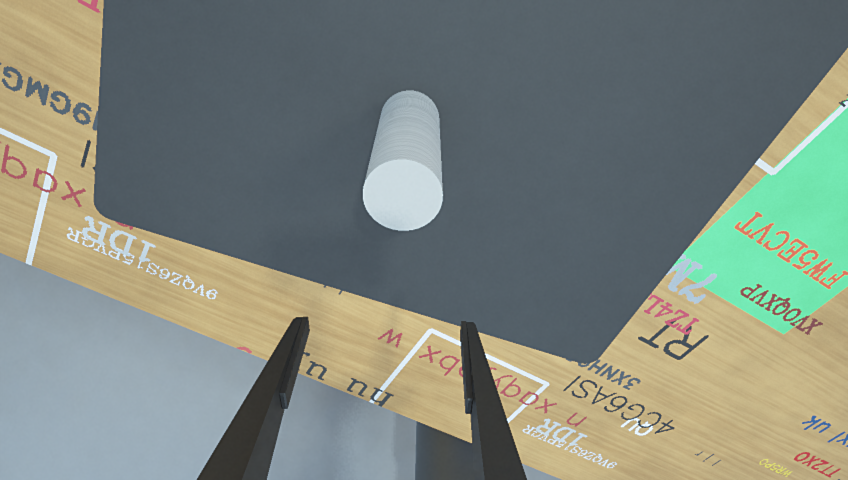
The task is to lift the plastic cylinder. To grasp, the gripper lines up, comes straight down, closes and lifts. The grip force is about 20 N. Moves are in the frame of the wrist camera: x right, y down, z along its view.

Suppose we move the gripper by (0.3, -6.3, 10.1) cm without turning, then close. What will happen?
It's held firmly, and lifts cleanly.

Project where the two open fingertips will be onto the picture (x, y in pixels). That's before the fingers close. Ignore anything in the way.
(359, 165) and (452, 168)
